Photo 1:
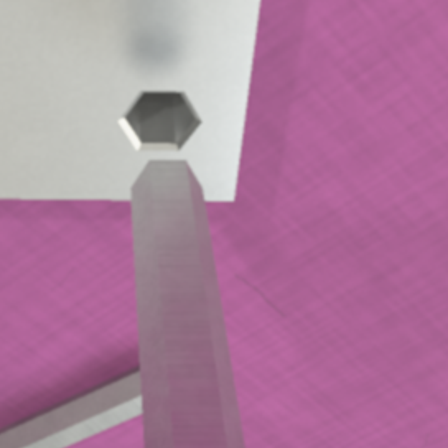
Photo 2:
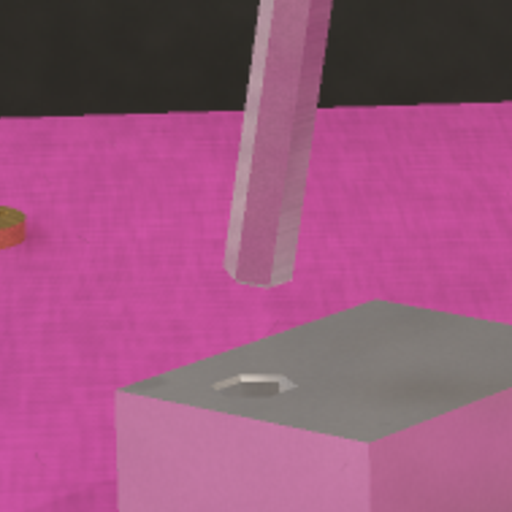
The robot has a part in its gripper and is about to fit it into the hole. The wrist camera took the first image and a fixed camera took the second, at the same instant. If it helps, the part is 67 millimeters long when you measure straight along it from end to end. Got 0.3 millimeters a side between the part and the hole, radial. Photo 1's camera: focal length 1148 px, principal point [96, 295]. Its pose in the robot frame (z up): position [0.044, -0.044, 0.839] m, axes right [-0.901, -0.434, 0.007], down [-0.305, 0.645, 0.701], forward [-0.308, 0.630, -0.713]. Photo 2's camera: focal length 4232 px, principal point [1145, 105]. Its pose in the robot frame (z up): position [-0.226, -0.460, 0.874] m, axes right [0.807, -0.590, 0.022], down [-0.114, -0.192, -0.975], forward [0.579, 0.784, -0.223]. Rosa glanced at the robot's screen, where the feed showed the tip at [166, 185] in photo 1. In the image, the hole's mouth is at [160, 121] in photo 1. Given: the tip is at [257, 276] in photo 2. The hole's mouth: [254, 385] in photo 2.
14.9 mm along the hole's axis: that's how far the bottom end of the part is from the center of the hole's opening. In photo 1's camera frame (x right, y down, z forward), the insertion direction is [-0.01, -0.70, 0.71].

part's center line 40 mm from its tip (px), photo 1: [187, 383]
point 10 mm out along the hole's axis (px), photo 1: [163, 167]
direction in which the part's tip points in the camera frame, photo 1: [0.00, -0.55, 0.83]
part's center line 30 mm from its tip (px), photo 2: [287, 59]
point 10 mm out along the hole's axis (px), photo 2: [252, 312]
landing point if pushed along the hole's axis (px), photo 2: [259, 387]
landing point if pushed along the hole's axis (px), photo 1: [160, 115]

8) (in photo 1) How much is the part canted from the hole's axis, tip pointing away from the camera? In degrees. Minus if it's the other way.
11

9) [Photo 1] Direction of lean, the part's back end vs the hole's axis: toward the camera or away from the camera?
toward

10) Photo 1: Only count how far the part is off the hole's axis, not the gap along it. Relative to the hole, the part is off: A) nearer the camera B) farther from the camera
A

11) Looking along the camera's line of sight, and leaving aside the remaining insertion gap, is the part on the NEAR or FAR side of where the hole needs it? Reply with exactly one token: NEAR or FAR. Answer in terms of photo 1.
NEAR

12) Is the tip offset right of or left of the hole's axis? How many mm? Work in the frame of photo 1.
right, 0.1 mm

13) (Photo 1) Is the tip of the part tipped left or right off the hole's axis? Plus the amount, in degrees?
left, 1°

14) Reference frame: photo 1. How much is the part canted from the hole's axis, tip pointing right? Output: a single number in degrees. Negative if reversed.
-1

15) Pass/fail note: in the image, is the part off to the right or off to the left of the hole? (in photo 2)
Off to the right

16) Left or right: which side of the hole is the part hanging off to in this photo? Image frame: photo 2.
right

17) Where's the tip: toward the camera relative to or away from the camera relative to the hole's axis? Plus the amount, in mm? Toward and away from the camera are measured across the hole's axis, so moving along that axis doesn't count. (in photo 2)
toward, 0.7 mm

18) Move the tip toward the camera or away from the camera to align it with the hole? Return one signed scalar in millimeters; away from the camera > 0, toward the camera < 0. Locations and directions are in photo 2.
0.7
